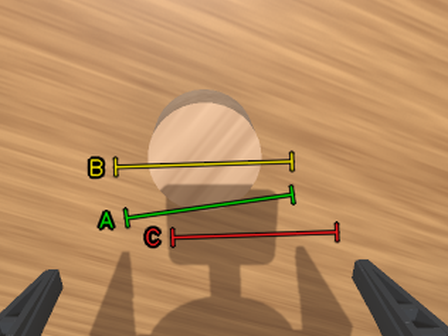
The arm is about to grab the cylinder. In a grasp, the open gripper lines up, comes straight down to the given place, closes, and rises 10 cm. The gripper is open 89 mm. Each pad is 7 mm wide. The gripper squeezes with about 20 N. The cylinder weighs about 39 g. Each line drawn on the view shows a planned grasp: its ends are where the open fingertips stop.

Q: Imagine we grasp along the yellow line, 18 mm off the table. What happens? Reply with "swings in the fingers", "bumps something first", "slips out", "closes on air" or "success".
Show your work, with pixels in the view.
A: Open fingertips: (115, 167) and (291, 161)
Way in: clear.
The fingers overlap it by 11 mm from their tips.
Width at the pads: 52 mm
Once gripped, the pads press on it about 5° from head-on.
Weight: about 39 g
Center of mass: (204, 150), 6 mm horizontally from the middle of where it's gripped
The pads can hold that.
Answer: success
